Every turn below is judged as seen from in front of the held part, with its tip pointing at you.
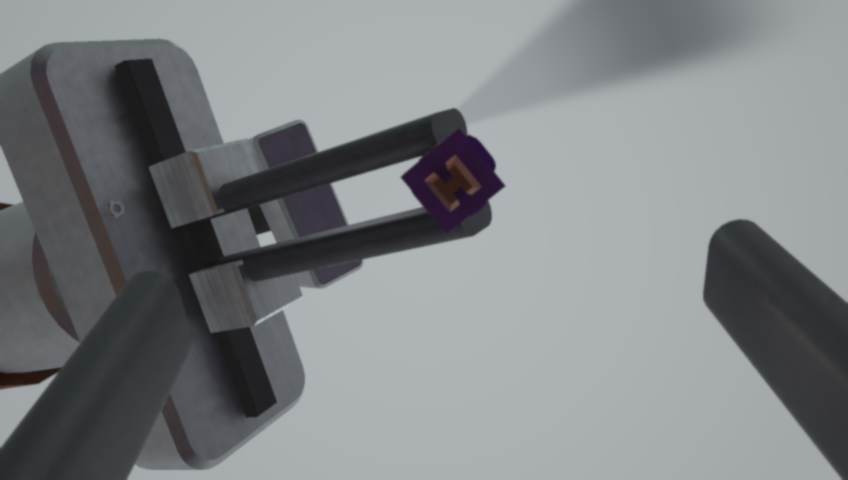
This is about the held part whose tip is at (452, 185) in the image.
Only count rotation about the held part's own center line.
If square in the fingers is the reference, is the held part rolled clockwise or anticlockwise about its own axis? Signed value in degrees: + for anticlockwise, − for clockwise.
22
